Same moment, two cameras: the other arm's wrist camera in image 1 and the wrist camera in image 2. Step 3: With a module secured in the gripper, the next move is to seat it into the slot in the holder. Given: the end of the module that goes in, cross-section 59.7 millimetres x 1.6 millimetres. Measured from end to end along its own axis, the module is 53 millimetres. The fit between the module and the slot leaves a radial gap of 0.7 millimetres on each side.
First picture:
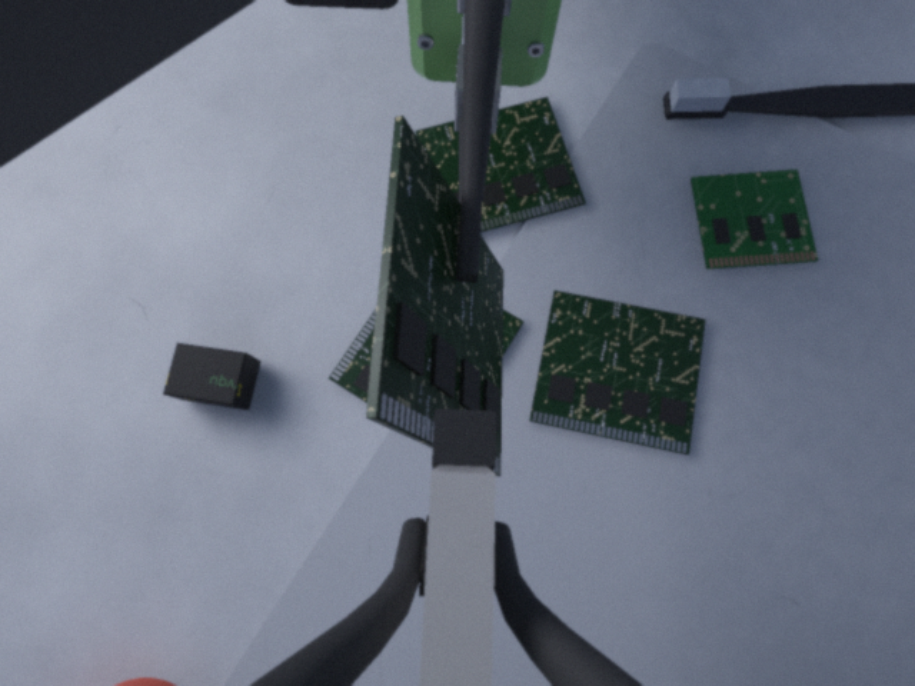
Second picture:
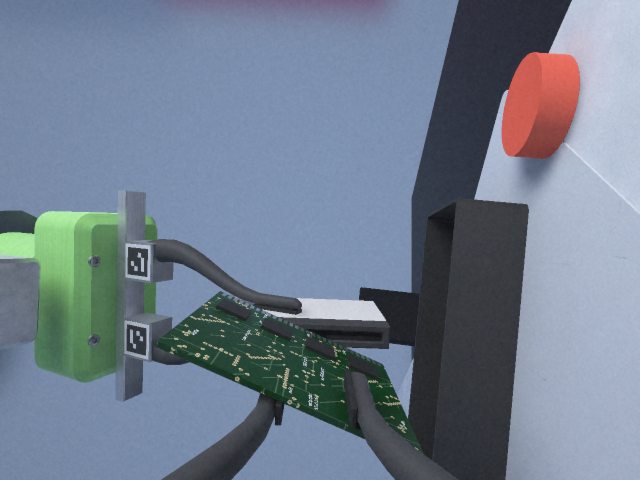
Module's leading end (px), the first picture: [449, 454]
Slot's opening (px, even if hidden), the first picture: [459, 453]
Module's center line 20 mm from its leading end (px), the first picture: [454, 353]
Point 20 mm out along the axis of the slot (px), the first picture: [463, 349]
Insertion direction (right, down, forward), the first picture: [-0.04, 0.94, -0.35]
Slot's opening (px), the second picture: [291, 334]
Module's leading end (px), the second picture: [301, 329]
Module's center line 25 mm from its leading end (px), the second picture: [298, 355]
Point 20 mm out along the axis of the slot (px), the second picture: [287, 354]
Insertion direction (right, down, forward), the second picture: [-0.01, -0.06, 1.00]
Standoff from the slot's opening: 0.2 mm
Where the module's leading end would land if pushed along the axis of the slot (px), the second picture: [301, 329]
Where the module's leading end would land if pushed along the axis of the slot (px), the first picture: [449, 455]

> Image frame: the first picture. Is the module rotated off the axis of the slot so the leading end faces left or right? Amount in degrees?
0°

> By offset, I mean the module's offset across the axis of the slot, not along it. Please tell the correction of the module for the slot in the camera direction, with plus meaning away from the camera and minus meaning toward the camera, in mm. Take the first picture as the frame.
-3.1 mm

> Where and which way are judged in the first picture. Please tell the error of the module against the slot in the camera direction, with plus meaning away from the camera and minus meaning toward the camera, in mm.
+3.1 mm

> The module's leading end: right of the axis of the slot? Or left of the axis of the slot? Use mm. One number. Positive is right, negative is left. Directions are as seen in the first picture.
-1.8

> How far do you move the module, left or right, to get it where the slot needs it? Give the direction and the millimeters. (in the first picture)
1.8 mm right

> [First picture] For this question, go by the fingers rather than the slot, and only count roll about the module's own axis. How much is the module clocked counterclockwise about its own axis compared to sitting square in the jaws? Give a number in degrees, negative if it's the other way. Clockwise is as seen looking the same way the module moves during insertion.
-22

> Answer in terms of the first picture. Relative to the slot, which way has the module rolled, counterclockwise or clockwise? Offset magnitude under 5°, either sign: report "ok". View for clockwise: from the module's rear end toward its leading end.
Clockwise
